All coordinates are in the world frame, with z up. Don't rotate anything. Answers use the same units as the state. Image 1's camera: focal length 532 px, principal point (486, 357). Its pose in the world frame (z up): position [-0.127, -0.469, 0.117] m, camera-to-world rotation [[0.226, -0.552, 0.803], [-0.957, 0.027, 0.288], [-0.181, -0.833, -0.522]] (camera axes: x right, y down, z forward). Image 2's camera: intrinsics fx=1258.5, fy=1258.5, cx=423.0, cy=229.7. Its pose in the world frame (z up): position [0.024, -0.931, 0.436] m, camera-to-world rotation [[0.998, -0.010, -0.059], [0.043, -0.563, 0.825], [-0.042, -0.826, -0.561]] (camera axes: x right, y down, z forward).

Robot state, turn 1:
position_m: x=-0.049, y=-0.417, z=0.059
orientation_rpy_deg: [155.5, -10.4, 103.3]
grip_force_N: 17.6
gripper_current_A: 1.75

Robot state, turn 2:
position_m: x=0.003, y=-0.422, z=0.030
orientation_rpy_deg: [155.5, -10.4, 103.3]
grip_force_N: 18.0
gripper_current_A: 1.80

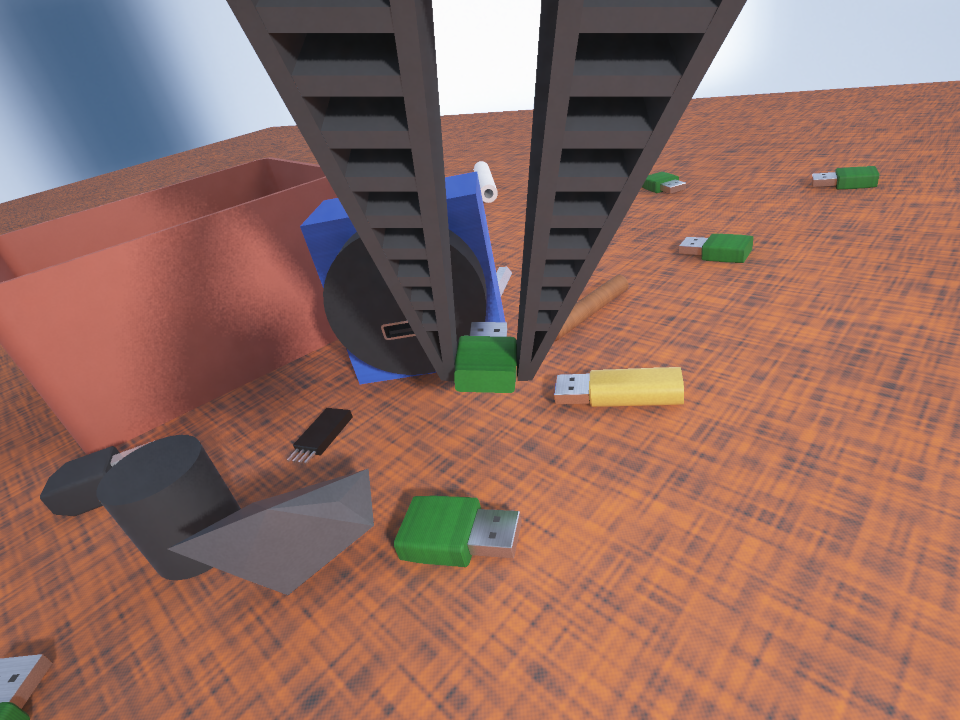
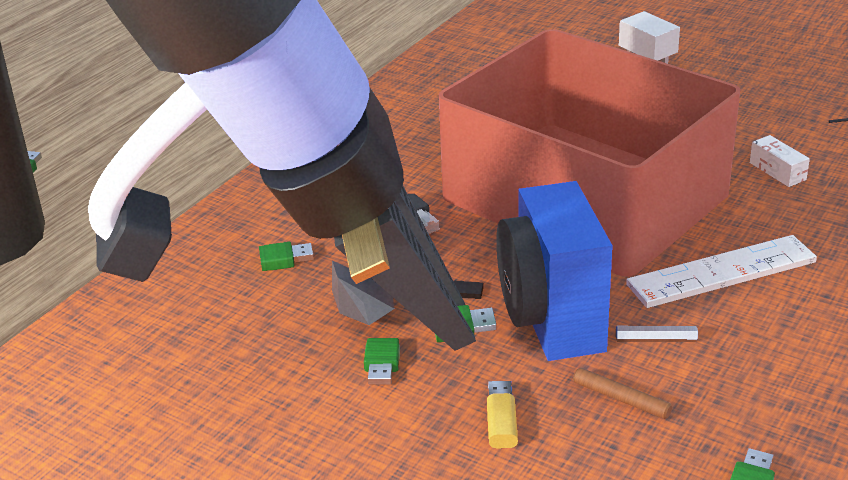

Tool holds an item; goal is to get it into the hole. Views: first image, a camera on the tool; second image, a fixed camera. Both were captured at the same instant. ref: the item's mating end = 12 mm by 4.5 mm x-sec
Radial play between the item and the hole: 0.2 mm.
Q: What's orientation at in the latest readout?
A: [155.5, -10.4, 103.3]
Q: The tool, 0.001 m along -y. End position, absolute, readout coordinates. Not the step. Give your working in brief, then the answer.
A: Now at x=0.003, y=-0.422, z=0.030
Move by x=0.000, y=-0.001, z=0.000
x: 0.003 + 0.000 = 0.003
y: -0.422 - 0.001 = -0.423
z: 0.030 + 0.000 = 0.030
=> x=0.003, y=-0.423, z=0.030
